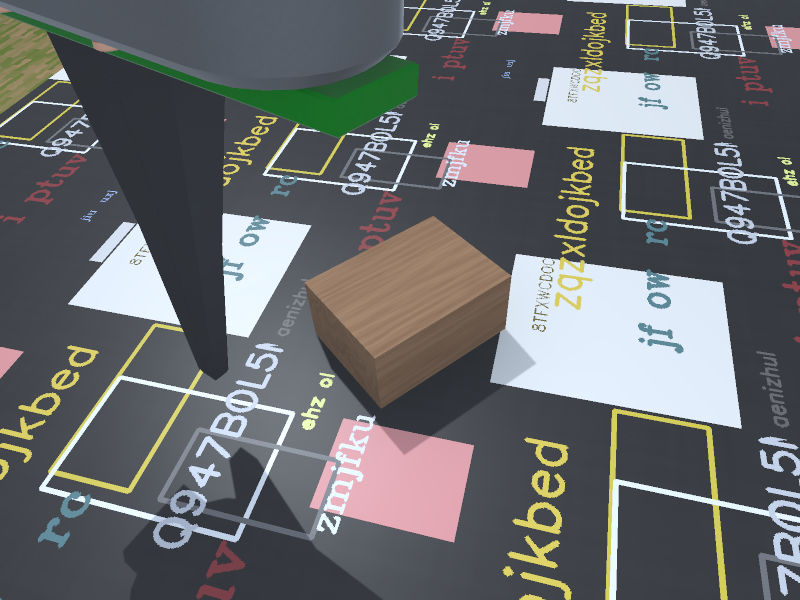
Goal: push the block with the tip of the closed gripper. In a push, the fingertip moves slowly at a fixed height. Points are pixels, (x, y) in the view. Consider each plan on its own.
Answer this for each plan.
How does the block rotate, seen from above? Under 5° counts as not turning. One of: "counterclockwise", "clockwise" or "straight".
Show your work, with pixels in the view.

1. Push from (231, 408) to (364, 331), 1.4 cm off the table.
Center of mass: (408, 306)
The line of the push goes through the center of mass.
That leaves almost no lever to turn it.
Answer: straight

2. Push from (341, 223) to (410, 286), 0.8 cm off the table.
Center of mass: (408, 306)
Looking along the push, its line passes 1.0 cm left of the center of mass.
Pushing on the left turns it clockwise.
Answer: clockwise

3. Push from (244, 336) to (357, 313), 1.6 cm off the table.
Center of mass: (408, 306)
The line of the push goes through the center of mass.
That leaves almost no lever to turn it.
Answer: straight

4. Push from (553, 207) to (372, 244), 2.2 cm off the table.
Center of mass: (408, 306)
Looking along the push, its line passes 2.8 cm right of the center of mass.
Pushing on the right turns it counterclockwise.
Answer: counterclockwise

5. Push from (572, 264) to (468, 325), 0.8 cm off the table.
Center of mass: (408, 306)
Looking along the push, its line passes 1.6 cm left of the center of mass.
Pushing on the left turns it clockwise.
Answer: clockwise

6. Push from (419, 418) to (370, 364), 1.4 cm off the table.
Center of mass: (408, 306)
Looking along the push, its line passes 2.6 cm left of the center of mass.
Pushing on the left turns it clockwise.
Answer: clockwise

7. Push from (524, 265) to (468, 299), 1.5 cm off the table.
Center of mass: (408, 306)
Looking along the push, its line passes 1.1 cm left of the center of mass.
Pushing on the left turns it clockwise.
Answer: clockwise

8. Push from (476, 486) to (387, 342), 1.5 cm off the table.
Center of mass: (408, 306)
Looking along the push, its line passes 1.4 cm left of the center of mass.
Pushing on the left turns it clockwise.
Answer: clockwise
